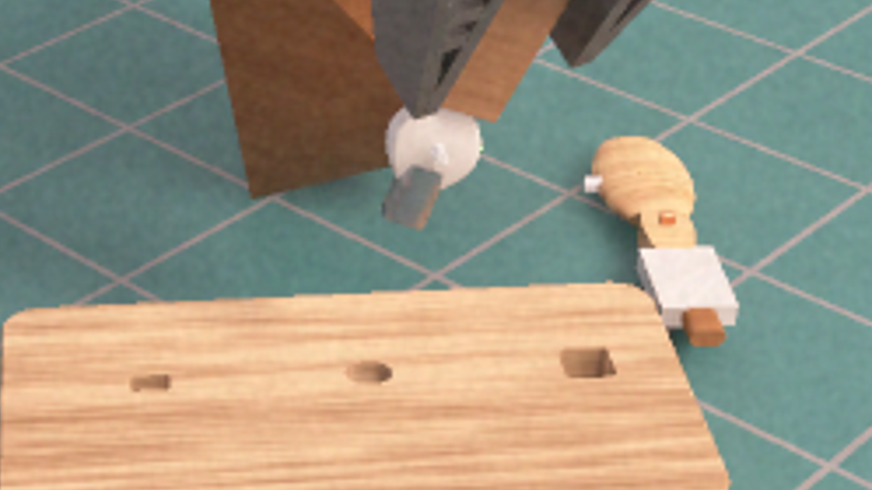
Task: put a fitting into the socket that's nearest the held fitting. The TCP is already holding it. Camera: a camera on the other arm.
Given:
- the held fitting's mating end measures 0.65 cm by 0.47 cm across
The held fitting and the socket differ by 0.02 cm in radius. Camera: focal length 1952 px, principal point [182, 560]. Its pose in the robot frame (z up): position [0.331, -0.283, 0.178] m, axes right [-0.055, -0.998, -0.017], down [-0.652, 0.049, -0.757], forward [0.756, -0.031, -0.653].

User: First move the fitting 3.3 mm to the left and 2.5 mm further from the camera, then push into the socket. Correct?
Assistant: No. Tilt the fitting's back end 18 degrees to the left and 10 degrees nearer to the camera, pivoting on its tip. Then make that move, and push it straight in.
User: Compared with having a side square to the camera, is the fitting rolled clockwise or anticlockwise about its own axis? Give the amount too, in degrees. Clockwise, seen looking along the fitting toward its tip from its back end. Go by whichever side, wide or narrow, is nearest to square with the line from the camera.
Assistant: Unclear from this view: somewhere between 7 degrees clockwise and 25 degrees anticlockwise. A closer look or another angle would help.
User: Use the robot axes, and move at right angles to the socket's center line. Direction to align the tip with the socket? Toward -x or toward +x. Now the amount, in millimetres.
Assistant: 3.0 mm +x
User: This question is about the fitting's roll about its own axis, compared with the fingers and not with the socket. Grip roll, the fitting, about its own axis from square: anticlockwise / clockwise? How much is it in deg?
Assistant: Can't tell exactly from this view: somewhere between 34 degrees clockwise and 2 degrees clockwise. A closer look or another angle would help.
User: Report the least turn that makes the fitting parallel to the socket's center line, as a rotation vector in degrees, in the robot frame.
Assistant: [-19, -6, 0]
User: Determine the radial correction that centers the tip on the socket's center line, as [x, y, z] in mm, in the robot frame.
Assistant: [3.0, 2.8, 0.0]
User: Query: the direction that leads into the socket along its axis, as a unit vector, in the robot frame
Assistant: [0.00, 0.00, -1.00]
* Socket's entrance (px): [369, 372]
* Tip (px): [402, 218]
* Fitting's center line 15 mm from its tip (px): [443, 118]
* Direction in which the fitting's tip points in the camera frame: [-0.31, 0.79, 0.52]
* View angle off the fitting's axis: 70 degrees
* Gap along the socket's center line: 27.5 mm
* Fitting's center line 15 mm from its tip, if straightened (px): [408, 119]
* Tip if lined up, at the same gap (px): [378, 208]
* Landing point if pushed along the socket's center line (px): [391, 384]
